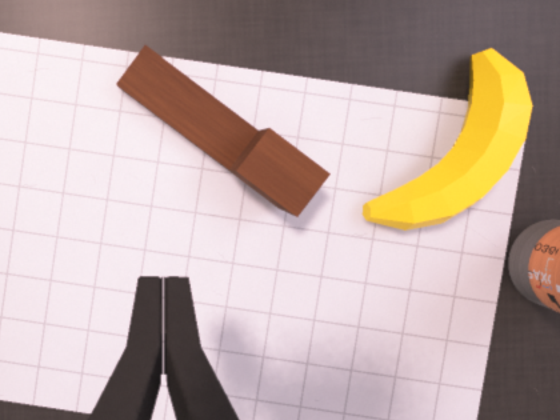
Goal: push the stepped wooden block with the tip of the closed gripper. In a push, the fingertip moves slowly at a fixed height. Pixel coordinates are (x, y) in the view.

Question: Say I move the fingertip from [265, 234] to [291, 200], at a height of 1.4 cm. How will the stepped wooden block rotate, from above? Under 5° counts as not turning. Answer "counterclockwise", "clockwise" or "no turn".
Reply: counterclockwise
